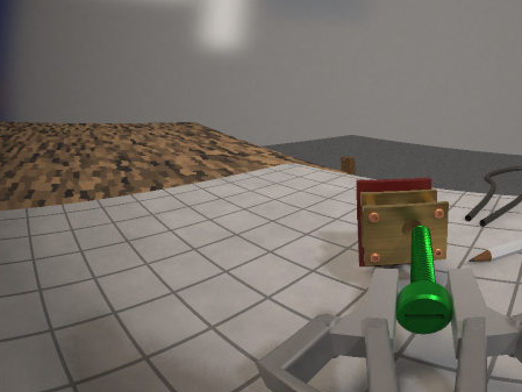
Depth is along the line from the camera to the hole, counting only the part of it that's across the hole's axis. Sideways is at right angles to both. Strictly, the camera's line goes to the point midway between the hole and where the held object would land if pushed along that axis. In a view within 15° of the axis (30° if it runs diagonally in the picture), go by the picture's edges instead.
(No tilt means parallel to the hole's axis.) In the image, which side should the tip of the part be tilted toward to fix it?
Left
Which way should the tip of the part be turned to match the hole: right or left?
Left
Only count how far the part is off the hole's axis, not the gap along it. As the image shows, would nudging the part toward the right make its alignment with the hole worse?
Yes
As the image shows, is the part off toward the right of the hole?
Yes
